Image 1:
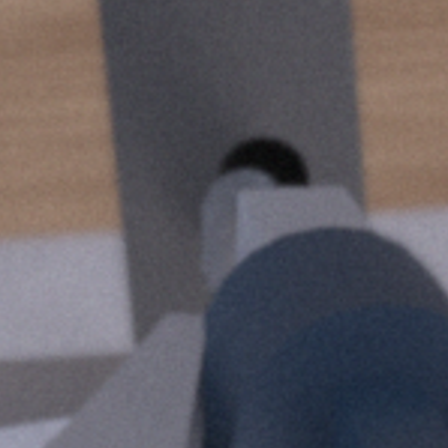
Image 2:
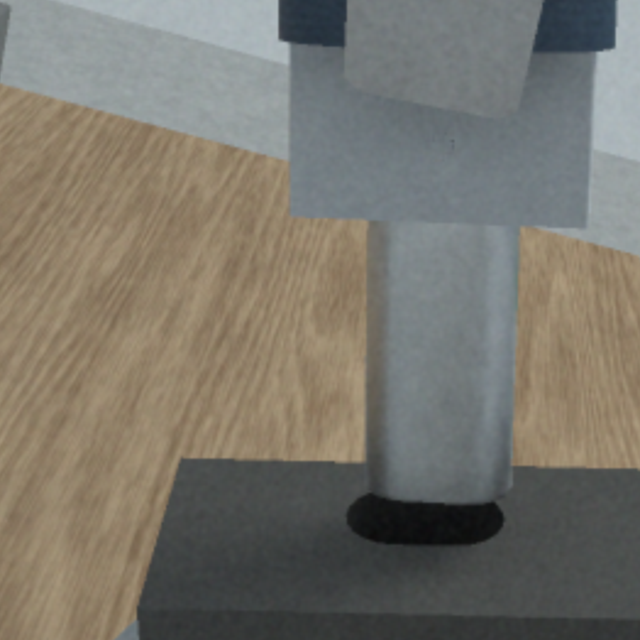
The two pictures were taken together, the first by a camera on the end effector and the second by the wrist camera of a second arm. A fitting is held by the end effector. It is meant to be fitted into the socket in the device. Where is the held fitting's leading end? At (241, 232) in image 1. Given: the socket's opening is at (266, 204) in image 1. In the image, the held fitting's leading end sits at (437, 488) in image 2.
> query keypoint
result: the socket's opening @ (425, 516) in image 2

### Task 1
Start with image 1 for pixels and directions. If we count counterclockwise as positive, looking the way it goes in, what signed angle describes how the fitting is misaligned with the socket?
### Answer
-6°
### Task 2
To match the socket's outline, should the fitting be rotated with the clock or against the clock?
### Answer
against
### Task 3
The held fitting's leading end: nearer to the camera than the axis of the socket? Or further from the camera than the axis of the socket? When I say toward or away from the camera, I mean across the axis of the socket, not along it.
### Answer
further
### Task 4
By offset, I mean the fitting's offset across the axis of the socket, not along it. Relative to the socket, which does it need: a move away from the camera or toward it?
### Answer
toward
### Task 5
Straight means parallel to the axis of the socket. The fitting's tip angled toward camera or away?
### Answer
away
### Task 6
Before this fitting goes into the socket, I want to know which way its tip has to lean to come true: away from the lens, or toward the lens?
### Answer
Toward the lens
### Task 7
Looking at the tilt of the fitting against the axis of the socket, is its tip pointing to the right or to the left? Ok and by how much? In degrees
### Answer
13° left
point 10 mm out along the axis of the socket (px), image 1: (259, 249)
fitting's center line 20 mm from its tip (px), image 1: (289, 325)
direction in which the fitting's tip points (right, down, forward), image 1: [-0.22, -0.20, 0.95]
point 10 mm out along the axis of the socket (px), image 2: (427, 399)
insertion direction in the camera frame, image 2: [-0.03, 0.89, 0.46]
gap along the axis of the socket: 3.7 mm
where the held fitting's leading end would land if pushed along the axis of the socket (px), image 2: (436, 531)
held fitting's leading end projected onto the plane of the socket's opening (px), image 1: (244, 216)
